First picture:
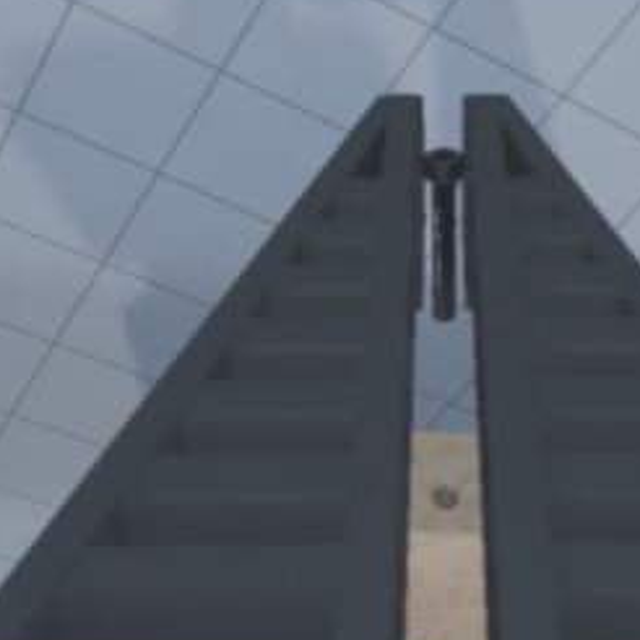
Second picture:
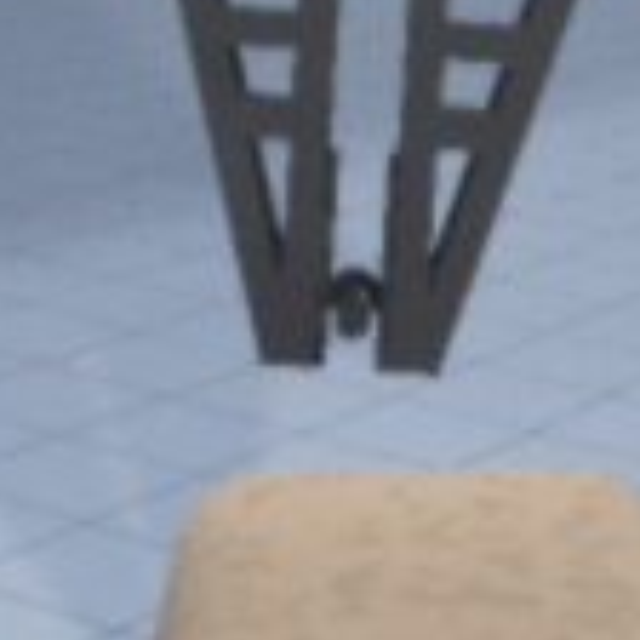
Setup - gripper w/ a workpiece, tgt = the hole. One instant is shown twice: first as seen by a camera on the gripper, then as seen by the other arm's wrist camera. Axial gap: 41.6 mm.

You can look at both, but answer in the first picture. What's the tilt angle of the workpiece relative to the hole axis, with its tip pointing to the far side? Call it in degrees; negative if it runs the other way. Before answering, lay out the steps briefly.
If it were straight, the workpiece would be seen about 40° from end-on
It's seen about 51° from end-on
Its rear end leans 51 - 40 = 11° to the far side, so its tip points to the near side
So: -11

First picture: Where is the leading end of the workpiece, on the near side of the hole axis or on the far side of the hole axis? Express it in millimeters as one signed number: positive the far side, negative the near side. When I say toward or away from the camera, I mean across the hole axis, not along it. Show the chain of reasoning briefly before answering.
The first picture: tip at x=444, y=316, hole at x=445, y=496
The second picture: tip at x=352, y=322, hole at x=336, y=553
Let g be the gap along the axis, d the offset away from the first picture's camera, and s the offset to the right in the first picture
s ≈ -0.1 mm
In the first picture it looks 20.3 mm out along the axis: 0.51 g + 0.86 d = 20.3
In the second picture it looks 18.3 mm out along the axis: 0.41 g - 0.91 d + 0.01 s = 18.3
Solving: g = 41.9 mm, d = -1.2 mm
So: -1.2

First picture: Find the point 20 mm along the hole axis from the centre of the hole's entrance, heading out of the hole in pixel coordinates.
x=445, y=414

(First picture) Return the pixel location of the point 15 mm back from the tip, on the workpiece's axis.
x=443, y=211

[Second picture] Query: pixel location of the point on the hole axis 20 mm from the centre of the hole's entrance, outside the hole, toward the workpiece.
x=345, y=437

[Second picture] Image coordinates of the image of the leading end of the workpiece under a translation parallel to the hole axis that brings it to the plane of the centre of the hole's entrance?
x=336, y=536

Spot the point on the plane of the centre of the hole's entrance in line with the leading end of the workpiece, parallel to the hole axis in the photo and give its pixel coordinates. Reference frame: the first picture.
x=445, y=504
